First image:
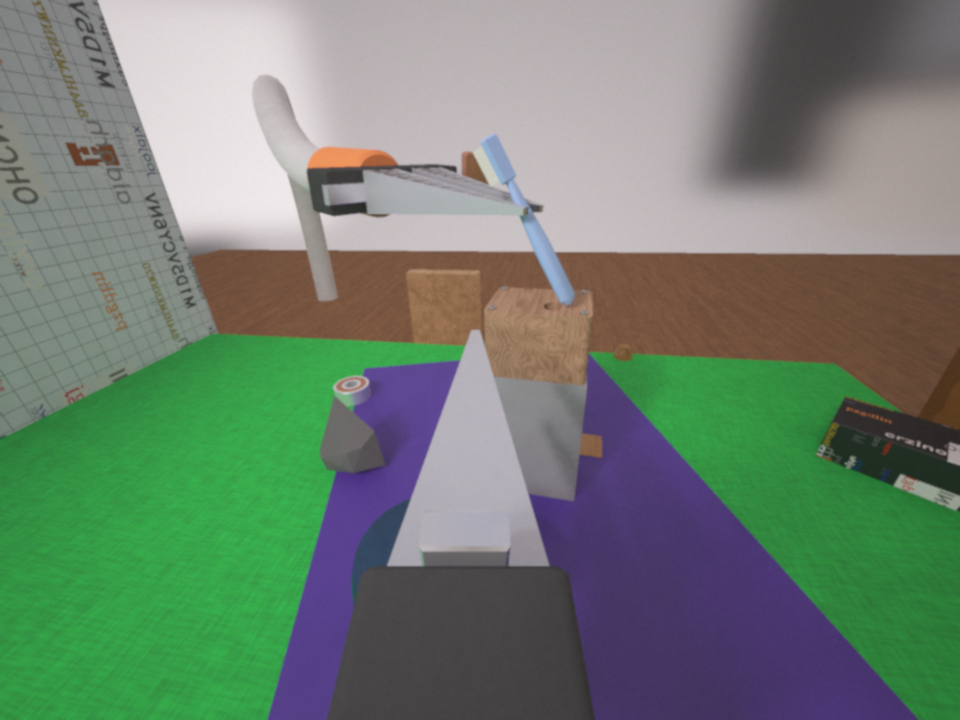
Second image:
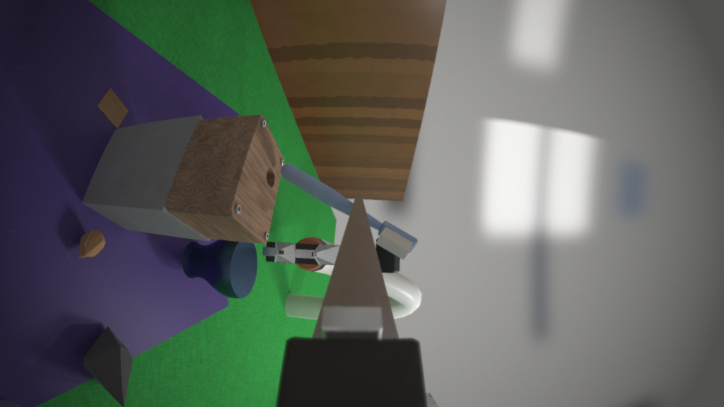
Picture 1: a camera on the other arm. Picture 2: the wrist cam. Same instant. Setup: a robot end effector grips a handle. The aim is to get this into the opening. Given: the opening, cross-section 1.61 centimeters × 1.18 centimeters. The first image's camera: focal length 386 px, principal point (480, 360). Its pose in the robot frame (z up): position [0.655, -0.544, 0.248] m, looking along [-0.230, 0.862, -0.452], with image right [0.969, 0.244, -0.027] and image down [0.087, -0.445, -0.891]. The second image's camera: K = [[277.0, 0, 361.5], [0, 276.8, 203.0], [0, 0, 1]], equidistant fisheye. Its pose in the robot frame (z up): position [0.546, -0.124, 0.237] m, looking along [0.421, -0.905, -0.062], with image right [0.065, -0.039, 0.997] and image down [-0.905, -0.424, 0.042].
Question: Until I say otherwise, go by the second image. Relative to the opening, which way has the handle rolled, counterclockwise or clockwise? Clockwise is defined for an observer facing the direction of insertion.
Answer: Clockwise
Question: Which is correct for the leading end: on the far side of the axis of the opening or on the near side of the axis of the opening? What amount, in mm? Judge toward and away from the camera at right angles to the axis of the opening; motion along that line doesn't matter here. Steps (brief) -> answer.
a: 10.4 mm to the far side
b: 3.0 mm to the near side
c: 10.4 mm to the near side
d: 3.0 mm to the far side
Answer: The second image: leading end at (282, 168), opening at (270, 177)
The first image: leading end at (569, 302), opening at (552, 306)
Let g be the gap along the axis, d the offset away from the second image's camera, and s the offset downward in the second image
s ≈ -6.9 mm
In the second image it looks 8.9 mm out along the axis: 0.92 g + 0.38 d + 0.01 s = 8.9
In the first image it looks 3.2 mm out along the axis: 0.95 g - 0.29 d - 0.15 s = 3.2
Solving: g = 5.5 mm, d = 10.4 mm
Answer: a
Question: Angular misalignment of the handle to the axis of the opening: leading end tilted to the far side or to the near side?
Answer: Far side
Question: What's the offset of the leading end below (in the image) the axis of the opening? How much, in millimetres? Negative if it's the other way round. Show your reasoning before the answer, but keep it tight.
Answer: Leading end at (282, 168), opening at (270, 177)
Gap along the axis ≈ 5.4 mm
Pushed straight in, it lands at (276, 168)
Its miss has a component of 9.4 px toward the top of the picture
Scale that way ≈ 1.36 px/mm
Offset = 9.4 / 1.36 = 6.9 mm
Answer: -6.9
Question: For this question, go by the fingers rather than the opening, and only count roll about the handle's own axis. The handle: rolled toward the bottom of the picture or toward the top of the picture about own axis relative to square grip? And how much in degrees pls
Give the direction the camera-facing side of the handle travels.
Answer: Up, 3°
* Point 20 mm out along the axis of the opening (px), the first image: (554, 277)
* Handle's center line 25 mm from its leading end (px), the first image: (553, 269)
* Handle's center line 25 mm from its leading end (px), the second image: (309, 184)
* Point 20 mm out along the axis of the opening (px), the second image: (297, 178)
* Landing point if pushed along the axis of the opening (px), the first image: (568, 309)
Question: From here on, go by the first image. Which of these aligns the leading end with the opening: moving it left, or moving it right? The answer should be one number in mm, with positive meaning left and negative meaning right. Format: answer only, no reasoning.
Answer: 11.0
